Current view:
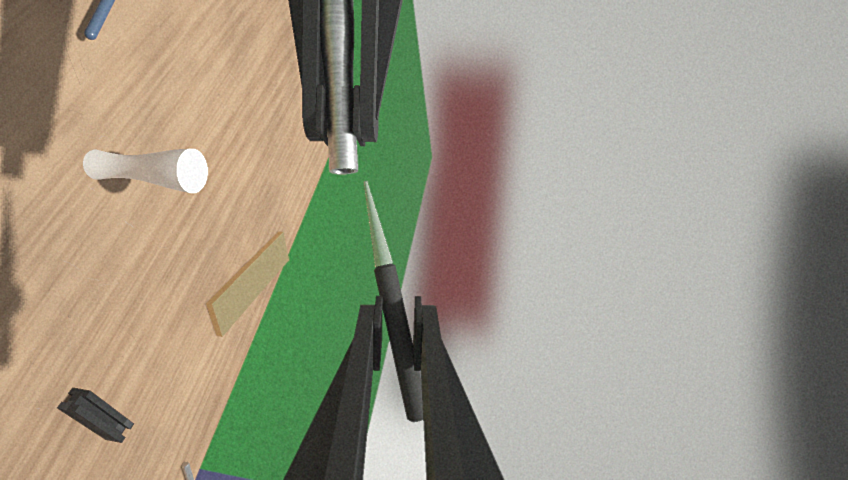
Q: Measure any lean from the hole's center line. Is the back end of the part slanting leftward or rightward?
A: It slants rightward.

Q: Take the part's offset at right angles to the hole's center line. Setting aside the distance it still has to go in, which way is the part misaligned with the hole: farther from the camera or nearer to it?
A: Nearer

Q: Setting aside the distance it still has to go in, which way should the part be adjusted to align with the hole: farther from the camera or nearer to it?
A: Farther

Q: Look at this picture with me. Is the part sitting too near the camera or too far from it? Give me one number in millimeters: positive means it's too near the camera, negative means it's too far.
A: +5 mm

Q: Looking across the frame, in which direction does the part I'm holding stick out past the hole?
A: To the right.

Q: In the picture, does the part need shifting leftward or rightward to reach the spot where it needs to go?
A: It needs shifting leftward.
